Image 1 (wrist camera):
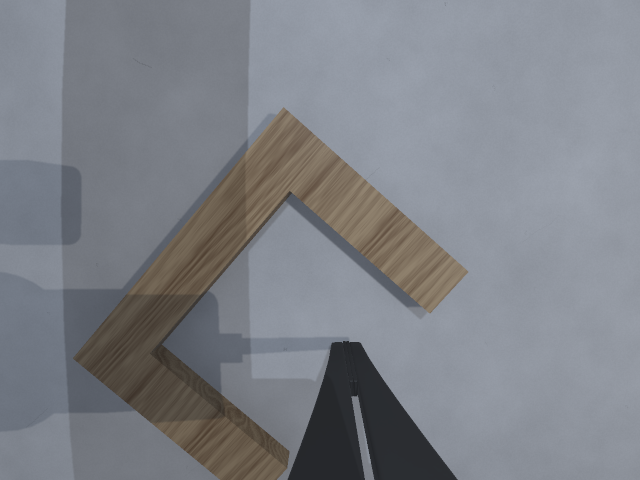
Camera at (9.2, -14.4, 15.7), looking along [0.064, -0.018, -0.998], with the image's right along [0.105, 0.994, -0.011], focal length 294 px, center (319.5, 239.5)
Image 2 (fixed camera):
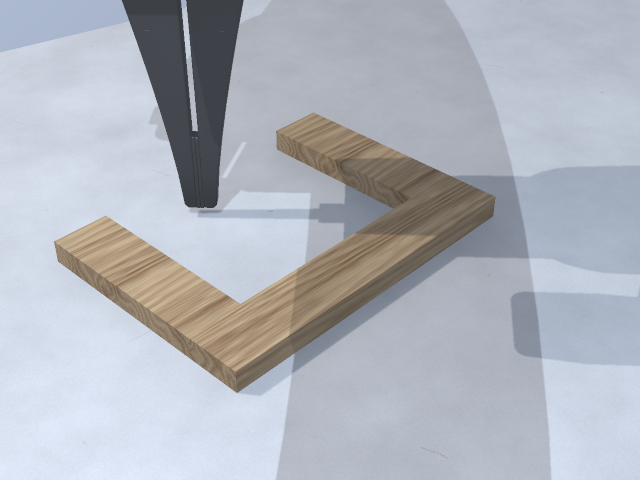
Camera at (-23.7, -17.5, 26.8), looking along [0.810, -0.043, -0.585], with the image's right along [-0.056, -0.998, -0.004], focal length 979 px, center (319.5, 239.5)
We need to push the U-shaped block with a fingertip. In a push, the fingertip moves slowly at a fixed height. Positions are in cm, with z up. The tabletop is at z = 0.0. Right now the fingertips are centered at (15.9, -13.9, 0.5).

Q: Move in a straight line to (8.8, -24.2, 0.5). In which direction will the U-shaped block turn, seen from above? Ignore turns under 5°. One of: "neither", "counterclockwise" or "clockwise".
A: neither
